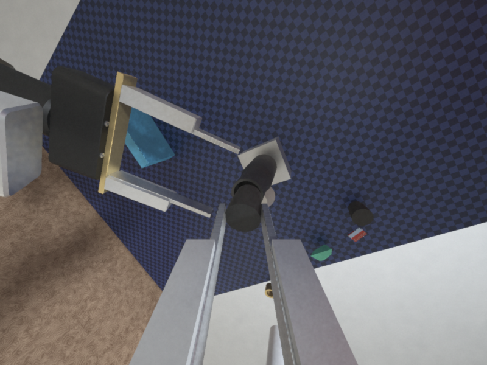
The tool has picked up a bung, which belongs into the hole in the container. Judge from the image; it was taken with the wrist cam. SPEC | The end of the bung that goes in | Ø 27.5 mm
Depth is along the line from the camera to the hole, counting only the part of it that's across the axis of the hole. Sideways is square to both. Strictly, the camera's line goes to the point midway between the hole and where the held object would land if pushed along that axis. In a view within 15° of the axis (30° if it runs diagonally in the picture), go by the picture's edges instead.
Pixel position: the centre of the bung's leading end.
(248, 194)
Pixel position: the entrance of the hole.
(246, 194)
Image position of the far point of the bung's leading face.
(243, 203)
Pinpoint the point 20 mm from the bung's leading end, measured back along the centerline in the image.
(245, 207)
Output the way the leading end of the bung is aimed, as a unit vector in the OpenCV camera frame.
[0.17, -0.50, 0.85]
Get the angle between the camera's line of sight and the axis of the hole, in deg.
28
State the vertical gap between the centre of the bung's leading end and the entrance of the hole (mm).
7
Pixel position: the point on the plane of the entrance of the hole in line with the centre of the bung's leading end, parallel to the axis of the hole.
(250, 192)
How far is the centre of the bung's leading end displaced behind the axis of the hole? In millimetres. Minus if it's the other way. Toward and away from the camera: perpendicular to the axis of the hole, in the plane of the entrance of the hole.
-4
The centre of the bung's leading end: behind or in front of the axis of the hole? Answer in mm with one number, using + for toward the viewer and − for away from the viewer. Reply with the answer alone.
4
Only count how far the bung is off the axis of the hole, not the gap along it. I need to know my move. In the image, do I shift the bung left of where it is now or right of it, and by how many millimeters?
Left of it, 2 mm
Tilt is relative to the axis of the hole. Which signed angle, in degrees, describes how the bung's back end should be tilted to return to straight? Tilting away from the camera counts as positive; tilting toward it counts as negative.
-7°
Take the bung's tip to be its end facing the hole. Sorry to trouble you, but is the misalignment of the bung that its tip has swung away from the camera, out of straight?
No
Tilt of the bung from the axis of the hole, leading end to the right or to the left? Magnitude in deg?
9° left
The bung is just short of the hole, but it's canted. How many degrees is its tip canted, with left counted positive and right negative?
+9°
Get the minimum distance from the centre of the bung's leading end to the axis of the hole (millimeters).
4
